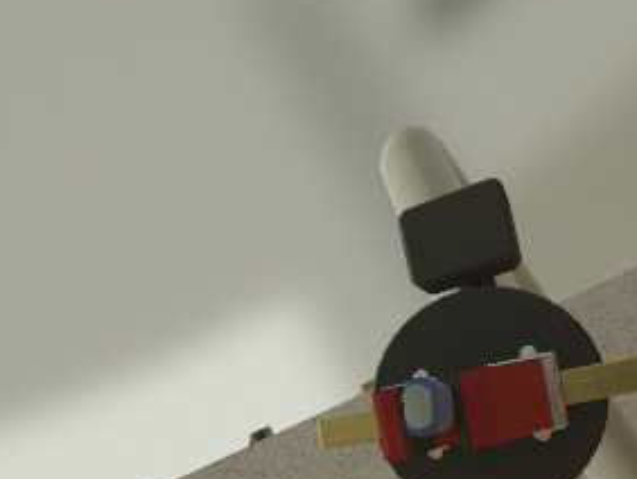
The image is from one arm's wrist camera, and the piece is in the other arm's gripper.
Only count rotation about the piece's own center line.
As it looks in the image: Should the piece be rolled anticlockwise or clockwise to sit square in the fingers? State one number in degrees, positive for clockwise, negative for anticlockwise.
-5
